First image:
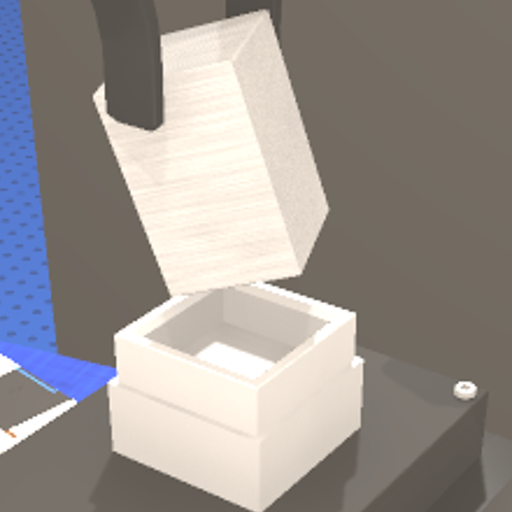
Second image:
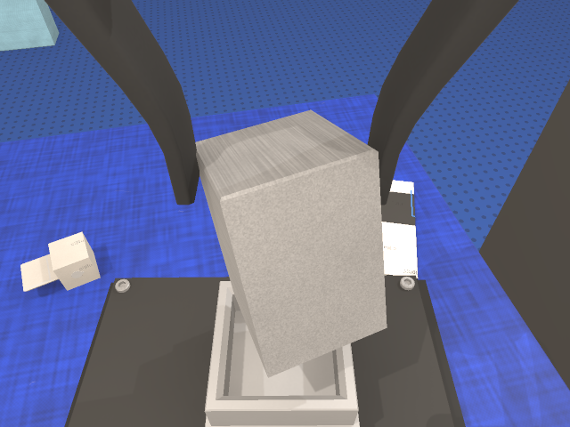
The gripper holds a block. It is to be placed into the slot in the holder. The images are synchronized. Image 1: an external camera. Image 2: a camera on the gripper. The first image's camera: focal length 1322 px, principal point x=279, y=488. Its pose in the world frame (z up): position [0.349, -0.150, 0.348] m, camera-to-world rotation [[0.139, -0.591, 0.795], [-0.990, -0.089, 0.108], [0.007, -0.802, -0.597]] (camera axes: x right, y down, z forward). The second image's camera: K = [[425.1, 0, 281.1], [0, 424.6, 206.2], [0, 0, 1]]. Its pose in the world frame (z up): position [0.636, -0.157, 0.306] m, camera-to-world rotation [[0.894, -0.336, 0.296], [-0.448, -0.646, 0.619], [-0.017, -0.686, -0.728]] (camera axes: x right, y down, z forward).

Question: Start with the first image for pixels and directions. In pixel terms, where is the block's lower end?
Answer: x=252, y=254
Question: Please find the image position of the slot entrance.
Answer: x=236, y=323
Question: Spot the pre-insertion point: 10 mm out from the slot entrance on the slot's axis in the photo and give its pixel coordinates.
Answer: x=236, y=291
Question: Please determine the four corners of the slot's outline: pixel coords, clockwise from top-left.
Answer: x=140, y=331, x=222, y=278, x=331, y=315, x=252, y=373
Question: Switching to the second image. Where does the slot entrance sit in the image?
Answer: x=281, y=337
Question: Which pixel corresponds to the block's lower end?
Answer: x=304, y=311
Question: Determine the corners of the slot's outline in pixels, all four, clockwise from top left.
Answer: x=231, y=291, x=331, y=290, x=340, y=393, x=222, y=393
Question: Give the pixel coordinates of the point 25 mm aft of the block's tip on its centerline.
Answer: x=293, y=248
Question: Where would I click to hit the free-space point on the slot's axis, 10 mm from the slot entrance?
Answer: x=280, y=324
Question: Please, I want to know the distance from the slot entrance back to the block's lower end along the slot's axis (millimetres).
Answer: 18
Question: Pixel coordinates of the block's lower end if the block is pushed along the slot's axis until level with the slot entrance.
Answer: x=303, y=337
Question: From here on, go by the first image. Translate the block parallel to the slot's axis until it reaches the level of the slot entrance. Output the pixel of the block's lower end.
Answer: x=252, y=312
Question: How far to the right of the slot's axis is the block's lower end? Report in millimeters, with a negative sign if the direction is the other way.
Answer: +4
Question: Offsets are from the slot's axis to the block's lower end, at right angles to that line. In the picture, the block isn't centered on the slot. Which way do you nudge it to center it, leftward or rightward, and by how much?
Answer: Leftward, 4 mm
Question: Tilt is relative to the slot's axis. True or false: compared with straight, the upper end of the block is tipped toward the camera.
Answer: False
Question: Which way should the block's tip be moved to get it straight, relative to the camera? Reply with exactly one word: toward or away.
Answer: away
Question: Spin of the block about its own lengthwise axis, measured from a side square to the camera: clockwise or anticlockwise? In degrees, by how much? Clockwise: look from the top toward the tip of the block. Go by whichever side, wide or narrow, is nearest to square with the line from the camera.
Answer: 22° clockwise
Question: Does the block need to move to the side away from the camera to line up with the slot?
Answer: No
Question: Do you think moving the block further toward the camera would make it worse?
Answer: No
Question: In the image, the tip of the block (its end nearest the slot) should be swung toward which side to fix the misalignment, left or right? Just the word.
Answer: left
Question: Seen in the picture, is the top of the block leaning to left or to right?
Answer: left
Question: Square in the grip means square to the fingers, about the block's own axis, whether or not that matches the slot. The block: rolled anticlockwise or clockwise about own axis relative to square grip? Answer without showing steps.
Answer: Anticlockwise
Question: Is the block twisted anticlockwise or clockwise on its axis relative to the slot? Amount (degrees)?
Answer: 21° anticlockwise
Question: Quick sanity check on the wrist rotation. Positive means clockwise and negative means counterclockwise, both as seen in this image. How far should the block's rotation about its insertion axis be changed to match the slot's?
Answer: 21°
